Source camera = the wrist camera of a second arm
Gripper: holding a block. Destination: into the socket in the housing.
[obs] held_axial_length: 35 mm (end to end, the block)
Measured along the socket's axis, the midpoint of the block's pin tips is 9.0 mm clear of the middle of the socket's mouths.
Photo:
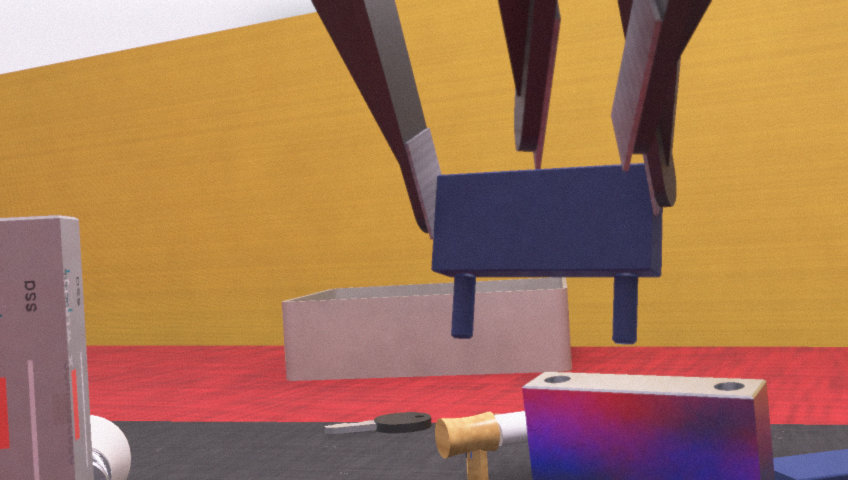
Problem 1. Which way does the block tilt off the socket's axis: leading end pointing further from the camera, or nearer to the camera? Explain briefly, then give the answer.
If it were straight, the block would be seen about 77° from end-on
It's seen about 94° from end-on
Its tail end leans 94 - 77 = 17° further from the camera, so its leading end points nearer to the camera
=> nearer

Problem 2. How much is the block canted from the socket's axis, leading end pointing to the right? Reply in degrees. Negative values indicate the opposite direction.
-8

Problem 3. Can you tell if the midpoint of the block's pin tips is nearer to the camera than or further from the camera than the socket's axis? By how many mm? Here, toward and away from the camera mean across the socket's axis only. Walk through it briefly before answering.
Leading end at (539, 341), socket at (638, 382)
Gap along the axis ≈ 9.0 mm
Pushed straight in, it lands at (544, 384)
Its miss has a component of 5.5 px further from the camera
Scale that way ≈ 1.42 px/mm
Offset = 5.5 / 1.42 = 3.9 mm
=> further, 3.9 mm

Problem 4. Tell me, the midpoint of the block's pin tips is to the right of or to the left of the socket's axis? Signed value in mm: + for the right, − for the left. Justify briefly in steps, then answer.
Leading end at (539, 341), socket at (638, 382)
Gap along the axis ≈ 9.0 mm
Pushed straight in, it lands at (544, 384)
Its miss has a component of 93.8 px to the left
Scale that way ≈ 5.1 px/mm
Offset = 93.8 / 5.1 = 18.4 mm
=> -18.4

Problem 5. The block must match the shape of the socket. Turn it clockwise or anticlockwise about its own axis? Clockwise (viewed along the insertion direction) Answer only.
clockwise
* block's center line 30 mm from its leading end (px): (545, 196)
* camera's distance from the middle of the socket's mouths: 18.1 cm
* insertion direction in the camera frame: [0.12, 0.99, 0.10]
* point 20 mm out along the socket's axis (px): (628, 282)
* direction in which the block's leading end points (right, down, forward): [-0.06, 0.98, -0.17]
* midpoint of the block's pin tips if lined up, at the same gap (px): (634, 337)
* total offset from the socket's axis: 18.8 mm
